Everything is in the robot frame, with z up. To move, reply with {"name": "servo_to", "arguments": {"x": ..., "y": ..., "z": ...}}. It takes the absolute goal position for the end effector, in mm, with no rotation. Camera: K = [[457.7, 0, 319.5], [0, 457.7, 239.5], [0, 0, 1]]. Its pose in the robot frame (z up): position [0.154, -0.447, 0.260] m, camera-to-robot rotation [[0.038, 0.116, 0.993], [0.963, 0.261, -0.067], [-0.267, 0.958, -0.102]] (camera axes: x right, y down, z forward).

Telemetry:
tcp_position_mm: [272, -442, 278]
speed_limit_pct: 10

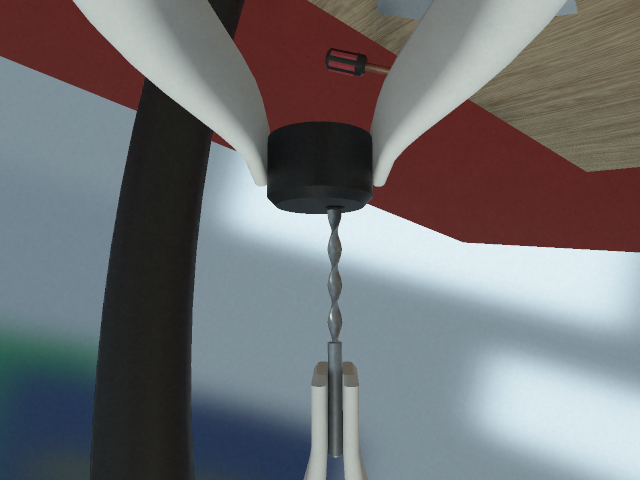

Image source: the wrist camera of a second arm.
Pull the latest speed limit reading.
10%
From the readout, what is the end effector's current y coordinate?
-442 mm
